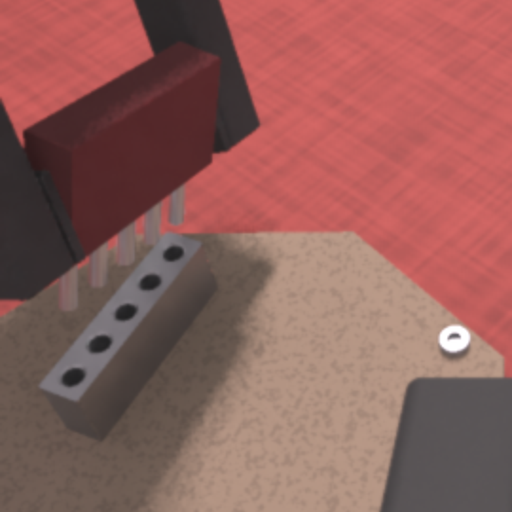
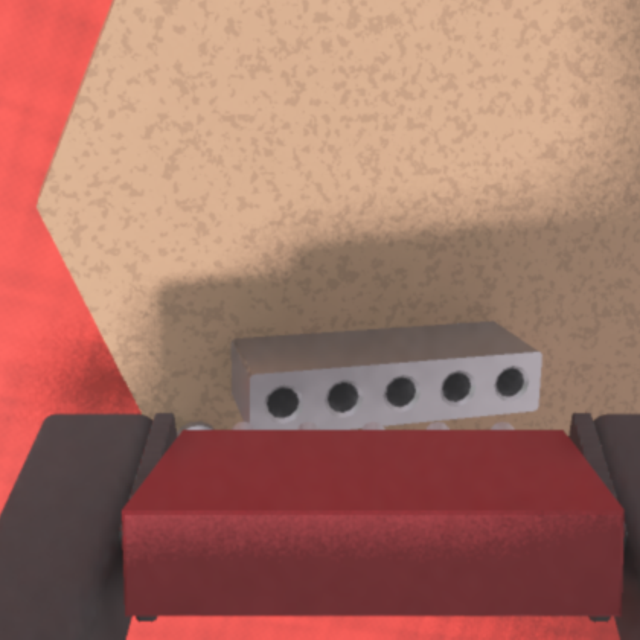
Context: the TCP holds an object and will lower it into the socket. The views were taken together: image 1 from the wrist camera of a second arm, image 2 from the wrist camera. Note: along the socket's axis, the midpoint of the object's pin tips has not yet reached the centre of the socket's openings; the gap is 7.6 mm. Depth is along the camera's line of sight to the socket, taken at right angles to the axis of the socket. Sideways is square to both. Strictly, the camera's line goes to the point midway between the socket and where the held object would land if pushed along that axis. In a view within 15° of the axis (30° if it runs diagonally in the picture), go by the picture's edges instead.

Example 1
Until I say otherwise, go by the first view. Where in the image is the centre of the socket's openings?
(124, 310)
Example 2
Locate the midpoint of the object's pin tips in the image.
(125, 260)
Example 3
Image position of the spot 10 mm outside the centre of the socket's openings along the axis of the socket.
(109, 279)
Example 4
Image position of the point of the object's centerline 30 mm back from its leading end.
(129, 132)
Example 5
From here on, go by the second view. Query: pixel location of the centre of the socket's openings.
(402, 393)
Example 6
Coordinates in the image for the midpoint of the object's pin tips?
(373, 434)
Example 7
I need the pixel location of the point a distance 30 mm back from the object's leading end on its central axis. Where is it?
(373, 524)
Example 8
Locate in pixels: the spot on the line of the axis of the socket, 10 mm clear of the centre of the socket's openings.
(428, 422)
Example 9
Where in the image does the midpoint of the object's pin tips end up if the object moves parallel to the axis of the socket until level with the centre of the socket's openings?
(355, 411)
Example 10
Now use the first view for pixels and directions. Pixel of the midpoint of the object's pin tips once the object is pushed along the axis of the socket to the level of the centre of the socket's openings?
(136, 284)
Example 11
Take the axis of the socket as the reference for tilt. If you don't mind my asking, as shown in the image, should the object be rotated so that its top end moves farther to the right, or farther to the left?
Its top end should move 19° farther to the left.
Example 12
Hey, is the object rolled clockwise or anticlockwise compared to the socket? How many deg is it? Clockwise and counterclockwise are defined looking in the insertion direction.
0 degrees
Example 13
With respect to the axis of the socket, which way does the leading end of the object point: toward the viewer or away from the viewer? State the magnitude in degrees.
Toward, 4 degrees
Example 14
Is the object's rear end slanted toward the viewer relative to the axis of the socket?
No
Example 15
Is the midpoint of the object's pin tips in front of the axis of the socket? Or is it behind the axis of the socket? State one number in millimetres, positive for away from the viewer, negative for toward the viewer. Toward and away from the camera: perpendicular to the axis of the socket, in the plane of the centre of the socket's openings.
5.2
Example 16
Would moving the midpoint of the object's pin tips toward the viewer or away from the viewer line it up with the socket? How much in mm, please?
Toward, 5.2 mm
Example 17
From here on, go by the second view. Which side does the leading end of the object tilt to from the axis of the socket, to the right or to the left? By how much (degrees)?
Right, 17 degrees
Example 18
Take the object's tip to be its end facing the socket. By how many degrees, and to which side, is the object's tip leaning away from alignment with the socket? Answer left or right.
17 degrees, right
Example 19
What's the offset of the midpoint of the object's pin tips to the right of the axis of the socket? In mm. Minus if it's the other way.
-6.4
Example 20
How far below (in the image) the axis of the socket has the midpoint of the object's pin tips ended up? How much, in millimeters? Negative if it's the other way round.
1.7
